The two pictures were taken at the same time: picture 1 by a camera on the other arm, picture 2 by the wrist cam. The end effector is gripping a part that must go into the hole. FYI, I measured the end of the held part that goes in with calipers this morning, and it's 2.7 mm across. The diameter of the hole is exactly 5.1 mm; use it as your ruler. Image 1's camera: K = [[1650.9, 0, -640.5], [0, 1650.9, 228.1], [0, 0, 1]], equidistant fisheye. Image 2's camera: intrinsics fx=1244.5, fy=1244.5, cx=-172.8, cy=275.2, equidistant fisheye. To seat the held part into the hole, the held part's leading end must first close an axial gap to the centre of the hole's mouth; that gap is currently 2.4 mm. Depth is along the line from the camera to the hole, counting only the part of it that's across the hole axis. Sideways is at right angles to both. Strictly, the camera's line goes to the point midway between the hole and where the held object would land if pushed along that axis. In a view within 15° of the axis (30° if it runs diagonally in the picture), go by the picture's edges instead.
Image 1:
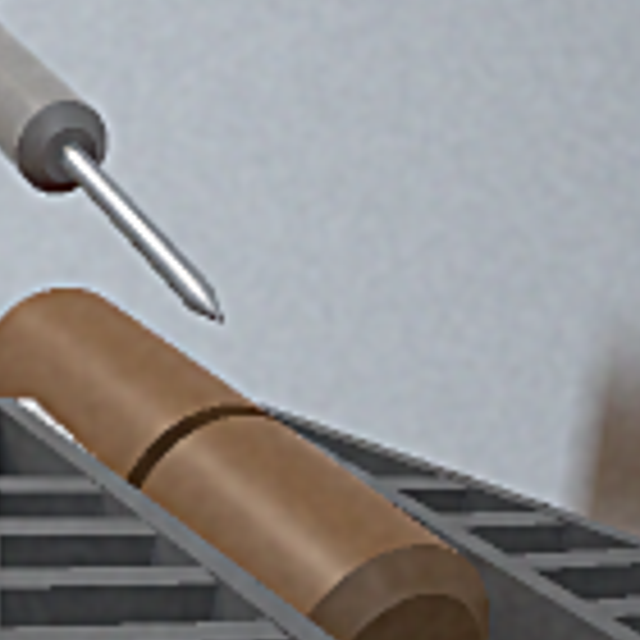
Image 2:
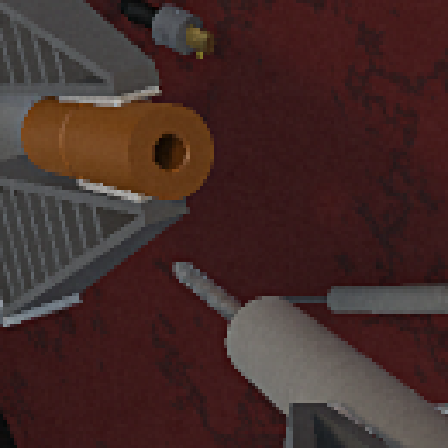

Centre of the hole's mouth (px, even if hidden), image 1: (55, 375)
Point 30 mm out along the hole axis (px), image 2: (278, 171)
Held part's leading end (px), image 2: (175, 264)
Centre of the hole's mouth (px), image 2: (171, 152)
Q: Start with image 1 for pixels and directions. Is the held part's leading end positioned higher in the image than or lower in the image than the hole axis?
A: Higher
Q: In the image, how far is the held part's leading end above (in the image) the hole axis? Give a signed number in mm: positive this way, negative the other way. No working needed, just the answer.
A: 10.9
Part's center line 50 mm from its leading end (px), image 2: (307, 371)
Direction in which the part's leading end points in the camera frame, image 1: [-0.03, 0.40, -0.91]
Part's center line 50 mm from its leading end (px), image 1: (19, 103)
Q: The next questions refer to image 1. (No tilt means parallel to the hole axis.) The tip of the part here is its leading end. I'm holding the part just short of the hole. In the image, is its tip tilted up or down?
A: Down
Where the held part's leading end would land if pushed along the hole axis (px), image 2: (168, 261)
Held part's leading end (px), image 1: (221, 320)
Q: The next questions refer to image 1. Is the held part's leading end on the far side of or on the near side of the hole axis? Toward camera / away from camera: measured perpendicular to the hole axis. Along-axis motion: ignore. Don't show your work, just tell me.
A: Far side
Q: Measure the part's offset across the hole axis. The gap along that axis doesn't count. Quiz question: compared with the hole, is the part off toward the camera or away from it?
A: Away from it
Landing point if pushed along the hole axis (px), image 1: (235, 329)
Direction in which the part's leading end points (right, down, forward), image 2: [-0.02, -0.23, 0.97]
